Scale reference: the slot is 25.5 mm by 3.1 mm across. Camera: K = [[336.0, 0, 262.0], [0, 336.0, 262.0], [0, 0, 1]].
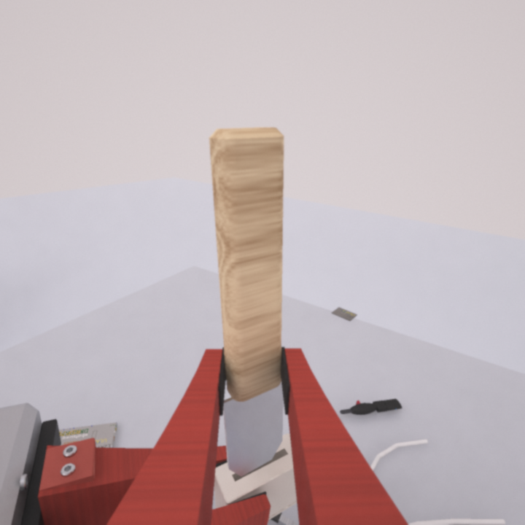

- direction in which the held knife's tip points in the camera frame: [0.01, 0.92, 0.40]
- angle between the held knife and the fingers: 91 degrees
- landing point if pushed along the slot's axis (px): [256, 479]
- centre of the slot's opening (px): [260, 464]
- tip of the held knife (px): [256, 467]
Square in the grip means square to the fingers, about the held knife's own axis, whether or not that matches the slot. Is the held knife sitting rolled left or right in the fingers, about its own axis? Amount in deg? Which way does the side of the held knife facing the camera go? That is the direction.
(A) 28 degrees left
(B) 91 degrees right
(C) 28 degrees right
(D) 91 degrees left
C
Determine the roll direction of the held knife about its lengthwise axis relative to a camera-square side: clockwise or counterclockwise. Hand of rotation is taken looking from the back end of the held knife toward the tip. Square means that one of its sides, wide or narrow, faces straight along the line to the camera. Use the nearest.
counterclockwise
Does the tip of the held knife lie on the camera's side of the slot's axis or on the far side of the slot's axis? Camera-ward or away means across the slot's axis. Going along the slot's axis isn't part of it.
camera's side
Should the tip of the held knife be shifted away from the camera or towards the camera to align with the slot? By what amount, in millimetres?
6.6 mm away
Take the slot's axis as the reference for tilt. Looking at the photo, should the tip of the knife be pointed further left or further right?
It should be pointed further left.
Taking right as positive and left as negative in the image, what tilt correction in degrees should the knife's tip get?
-2°
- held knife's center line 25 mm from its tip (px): [255, 421]
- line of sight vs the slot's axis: 34 degrees
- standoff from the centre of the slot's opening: 7.7 mm
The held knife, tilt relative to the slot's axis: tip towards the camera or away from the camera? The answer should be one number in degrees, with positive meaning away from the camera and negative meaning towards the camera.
-1
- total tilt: 2 degrees
